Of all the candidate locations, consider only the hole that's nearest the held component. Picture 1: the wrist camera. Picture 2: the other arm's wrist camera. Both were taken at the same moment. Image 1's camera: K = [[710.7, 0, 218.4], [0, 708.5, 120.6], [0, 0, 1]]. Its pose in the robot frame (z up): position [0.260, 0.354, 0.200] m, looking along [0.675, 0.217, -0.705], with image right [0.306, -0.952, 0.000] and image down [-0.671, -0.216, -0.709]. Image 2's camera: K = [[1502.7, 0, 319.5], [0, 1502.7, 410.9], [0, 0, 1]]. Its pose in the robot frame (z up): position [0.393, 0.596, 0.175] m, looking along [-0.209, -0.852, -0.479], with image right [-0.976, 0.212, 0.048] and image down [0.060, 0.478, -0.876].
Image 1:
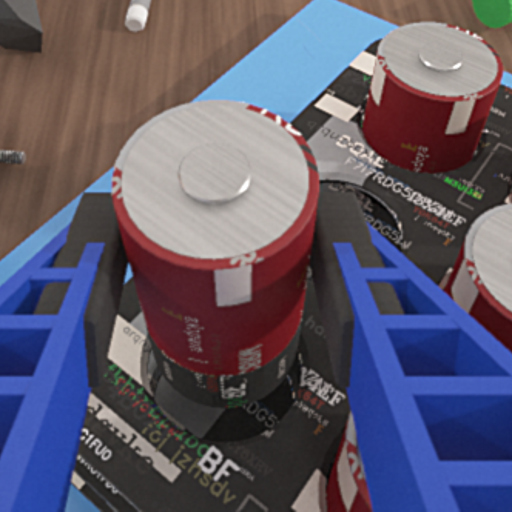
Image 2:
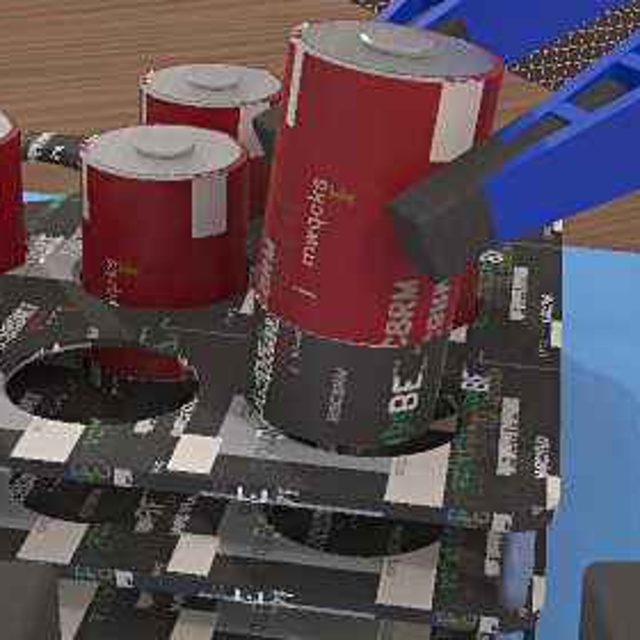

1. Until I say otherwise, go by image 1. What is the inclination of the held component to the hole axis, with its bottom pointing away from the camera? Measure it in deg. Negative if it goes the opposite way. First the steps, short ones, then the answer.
If it were straight, the held component would be seen about 29° from end-on
It's seen about 23° from end-on
Its top leans 29 - 23 = 6° towards the camera, so its bottom points away from the camera
=> 6
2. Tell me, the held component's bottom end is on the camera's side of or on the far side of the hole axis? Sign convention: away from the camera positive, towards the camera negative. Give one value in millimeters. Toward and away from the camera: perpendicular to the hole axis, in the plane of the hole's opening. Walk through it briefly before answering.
Image 1: bottom at (224, 333), hole at (224, 360)
Image 2: bottom at (337, 401), hole at (365, 402)
Let g be the gap along the axis, d the offset away from image 1's camera, and s the offset to the right in image 1
s ≈ -0.1 mm
In image 1 it looks 5.7 mm out along the axis: 0.45 g + 0.89 d = 5.7
In image 2 it looks 0.0 mm out along the axis: 0.88 g - 0.25 d + 0.4 s = 0.0
Solving: g = 1.6 mm, d = 5.6 mm
=> 5.6
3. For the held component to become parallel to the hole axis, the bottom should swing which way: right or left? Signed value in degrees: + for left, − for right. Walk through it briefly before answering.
Bottom at (224, 333)
50 mm back along its center line: (217, 213)
If it were straight, that would be at (226, 191)
The difference has a component of 8.9 px left
At about 5.79 px/mm, that's 8.9 / 5.79 = 1.5 mm
Its top leans asin(1.5 / 50) = 2° that way, so its bottom points right
=> 2
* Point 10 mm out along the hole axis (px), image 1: (225, 337)
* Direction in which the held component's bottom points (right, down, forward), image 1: [0.03, 0.64, 0.77]
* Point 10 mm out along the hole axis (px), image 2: (368, 350)
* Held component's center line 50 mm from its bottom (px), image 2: (385, 117)
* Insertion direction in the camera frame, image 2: [-0.05, 0.88, 0.48]
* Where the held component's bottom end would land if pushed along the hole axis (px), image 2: (337, 409)
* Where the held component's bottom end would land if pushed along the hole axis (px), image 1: (224, 336)
